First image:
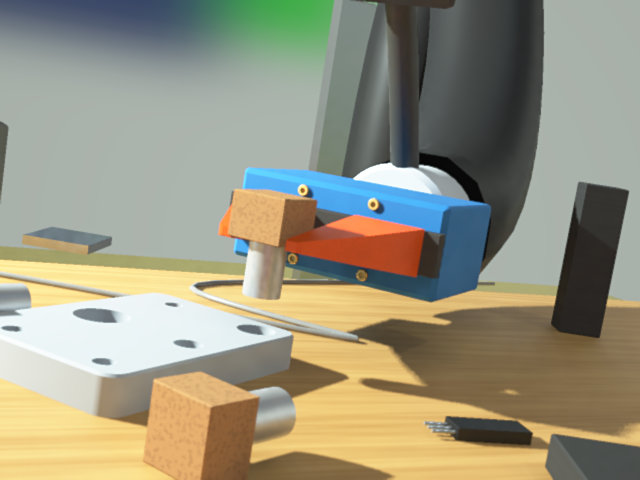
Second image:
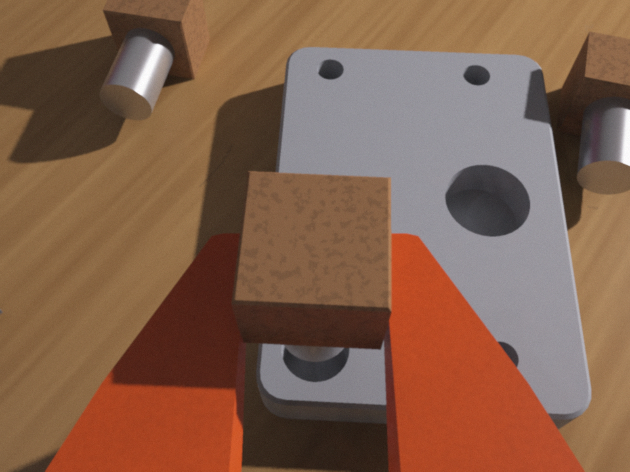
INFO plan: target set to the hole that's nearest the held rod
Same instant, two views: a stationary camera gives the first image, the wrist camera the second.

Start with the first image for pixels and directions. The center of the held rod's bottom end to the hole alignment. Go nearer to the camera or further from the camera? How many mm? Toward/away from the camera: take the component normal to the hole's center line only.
further, 0.1 mm
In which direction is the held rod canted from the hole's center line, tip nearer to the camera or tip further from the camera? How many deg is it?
0°
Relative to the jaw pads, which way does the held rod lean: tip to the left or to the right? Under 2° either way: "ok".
ok
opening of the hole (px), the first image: (255, 329)
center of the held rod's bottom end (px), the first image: (261, 295)
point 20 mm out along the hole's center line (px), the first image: (263, 279)
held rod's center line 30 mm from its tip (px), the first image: (272, 218)
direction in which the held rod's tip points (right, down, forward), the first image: [-0.16, 0.98, 0.13]
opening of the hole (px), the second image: (315, 348)
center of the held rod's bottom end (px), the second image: (315, 326)
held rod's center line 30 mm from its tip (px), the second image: (315, 262)
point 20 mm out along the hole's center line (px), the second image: (315, 315)
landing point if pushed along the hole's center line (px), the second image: (315, 348)
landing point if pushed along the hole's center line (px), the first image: (256, 329)
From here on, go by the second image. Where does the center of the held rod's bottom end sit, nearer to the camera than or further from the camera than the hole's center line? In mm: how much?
0.0 mm
